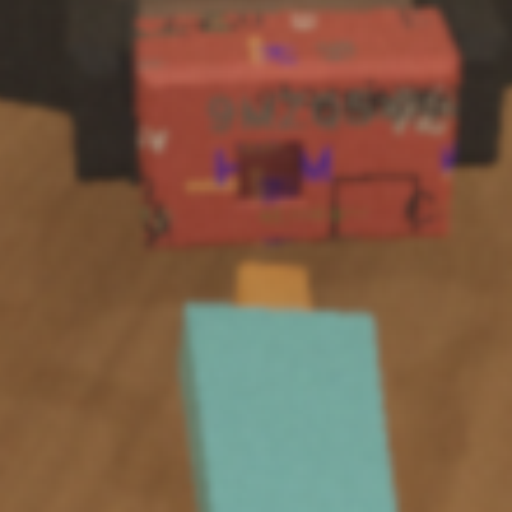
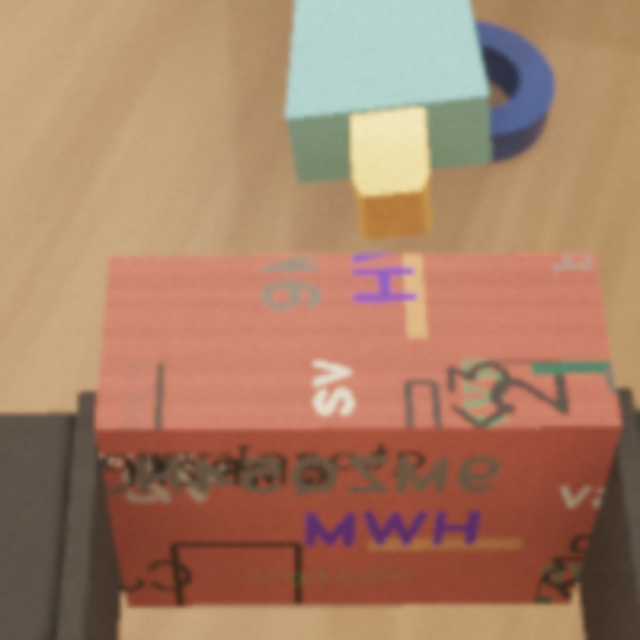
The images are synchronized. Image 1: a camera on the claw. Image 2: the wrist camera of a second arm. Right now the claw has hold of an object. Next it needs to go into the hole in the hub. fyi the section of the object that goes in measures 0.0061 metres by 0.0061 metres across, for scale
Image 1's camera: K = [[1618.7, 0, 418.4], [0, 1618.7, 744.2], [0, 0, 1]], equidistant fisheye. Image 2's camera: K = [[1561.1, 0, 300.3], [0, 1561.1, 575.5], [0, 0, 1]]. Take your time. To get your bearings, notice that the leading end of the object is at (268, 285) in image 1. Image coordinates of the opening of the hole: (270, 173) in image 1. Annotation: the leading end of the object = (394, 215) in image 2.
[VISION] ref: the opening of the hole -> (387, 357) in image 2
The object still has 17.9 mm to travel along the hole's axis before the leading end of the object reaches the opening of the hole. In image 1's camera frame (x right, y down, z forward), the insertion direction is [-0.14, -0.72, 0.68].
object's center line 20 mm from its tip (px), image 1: (283, 411)
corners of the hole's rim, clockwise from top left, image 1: (236, 145), (303, 142), (303, 201), (237, 204)
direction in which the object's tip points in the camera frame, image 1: [-0.14, -0.76, 0.64]
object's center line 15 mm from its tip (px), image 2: (387, 99)
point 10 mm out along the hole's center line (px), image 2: (381, 258)
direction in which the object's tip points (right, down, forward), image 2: [0.00, 0.81, -0.58]
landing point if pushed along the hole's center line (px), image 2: (404, 385)
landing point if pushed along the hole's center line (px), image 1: (256, 201)
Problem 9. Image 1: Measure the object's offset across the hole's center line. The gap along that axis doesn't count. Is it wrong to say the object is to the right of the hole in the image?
Yes
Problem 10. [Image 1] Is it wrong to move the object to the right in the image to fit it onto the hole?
No
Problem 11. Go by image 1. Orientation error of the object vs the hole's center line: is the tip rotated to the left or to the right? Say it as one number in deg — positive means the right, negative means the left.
1
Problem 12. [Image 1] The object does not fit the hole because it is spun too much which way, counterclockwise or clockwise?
clockwise
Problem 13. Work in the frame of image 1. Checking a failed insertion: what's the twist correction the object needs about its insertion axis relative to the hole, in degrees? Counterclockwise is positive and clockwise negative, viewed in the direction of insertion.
8°
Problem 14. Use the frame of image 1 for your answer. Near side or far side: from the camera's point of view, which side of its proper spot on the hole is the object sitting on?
Far side
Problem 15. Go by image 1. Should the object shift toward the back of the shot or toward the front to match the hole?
Toward the front
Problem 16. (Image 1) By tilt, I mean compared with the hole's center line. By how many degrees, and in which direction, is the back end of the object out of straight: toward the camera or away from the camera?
3°, away from the camera
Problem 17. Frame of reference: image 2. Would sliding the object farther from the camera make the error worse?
Yes
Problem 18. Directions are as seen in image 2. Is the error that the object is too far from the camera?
Yes
